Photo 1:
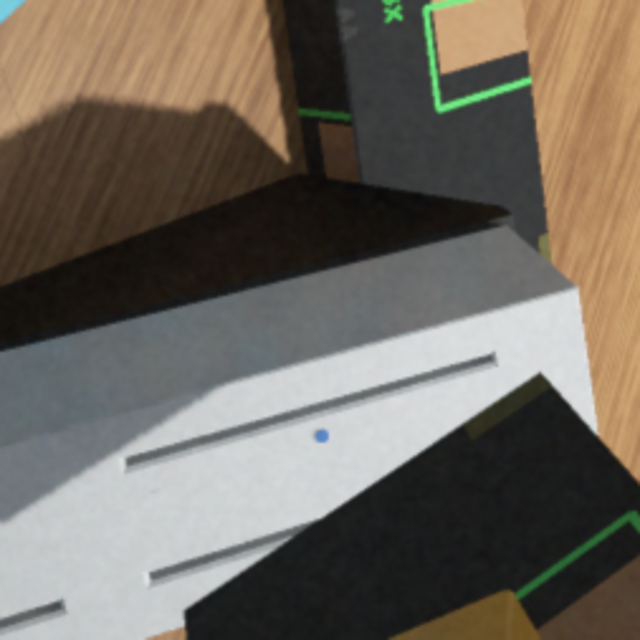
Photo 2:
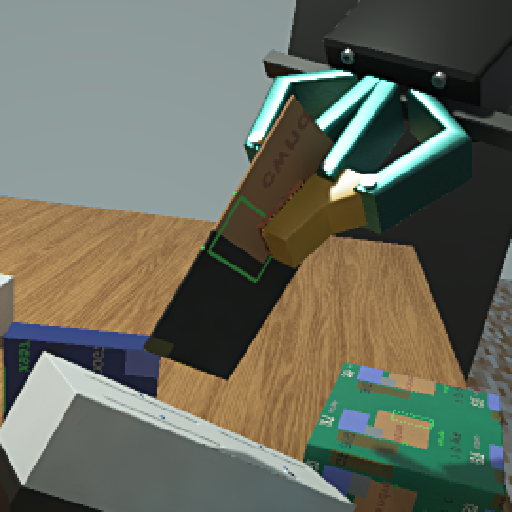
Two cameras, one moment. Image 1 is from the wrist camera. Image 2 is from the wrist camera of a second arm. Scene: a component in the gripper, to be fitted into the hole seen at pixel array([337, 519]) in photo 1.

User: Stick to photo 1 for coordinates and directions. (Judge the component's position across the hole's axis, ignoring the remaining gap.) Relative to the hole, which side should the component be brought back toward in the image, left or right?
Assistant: Left
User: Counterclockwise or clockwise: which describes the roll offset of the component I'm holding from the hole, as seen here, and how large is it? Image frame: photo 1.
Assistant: Counterclockwise, 19°.
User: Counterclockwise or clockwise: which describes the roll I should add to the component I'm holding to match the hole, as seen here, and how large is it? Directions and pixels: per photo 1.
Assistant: Clockwise, 19°.
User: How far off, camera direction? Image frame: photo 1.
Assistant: 14 mm too close to the camera.
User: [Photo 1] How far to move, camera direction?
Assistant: 14 mm away from the camera.
